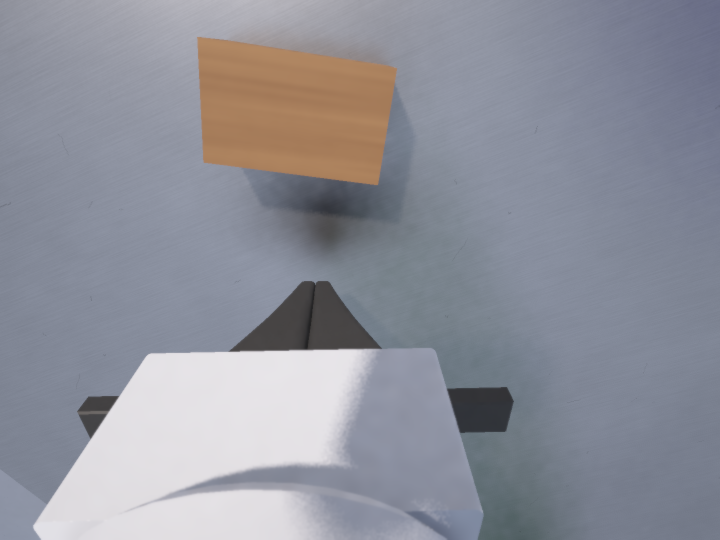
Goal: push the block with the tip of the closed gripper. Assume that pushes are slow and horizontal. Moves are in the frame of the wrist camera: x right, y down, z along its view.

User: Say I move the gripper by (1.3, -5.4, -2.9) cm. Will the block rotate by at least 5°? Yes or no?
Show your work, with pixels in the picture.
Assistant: The push goes from (316, 295) to (346, 136).
In the picture, it goes mostly up.
The center of mass is at (300, 111).
The push's line passes right of the center of mass.
Pushing up, right of the center of mass, turns it counterclockwise.
Answer: Yes

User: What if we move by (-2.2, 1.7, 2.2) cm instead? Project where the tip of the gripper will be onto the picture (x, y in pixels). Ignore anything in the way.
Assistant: (273, 330)
